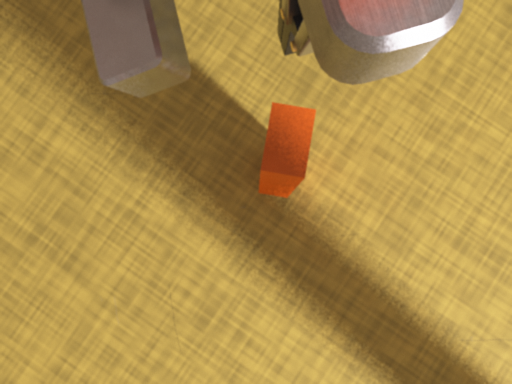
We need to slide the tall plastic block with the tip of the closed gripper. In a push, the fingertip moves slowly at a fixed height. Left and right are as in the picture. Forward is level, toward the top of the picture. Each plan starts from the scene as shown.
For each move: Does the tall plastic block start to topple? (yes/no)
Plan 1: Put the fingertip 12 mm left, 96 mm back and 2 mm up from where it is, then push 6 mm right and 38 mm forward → yes
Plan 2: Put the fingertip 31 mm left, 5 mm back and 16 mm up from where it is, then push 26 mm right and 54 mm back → yes
